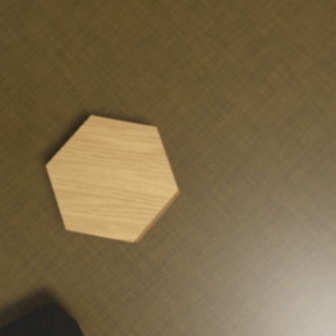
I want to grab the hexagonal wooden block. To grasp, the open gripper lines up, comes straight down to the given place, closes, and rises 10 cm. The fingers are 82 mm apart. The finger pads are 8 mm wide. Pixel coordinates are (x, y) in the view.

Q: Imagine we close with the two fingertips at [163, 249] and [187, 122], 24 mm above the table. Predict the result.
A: It slips out as the fingers close.
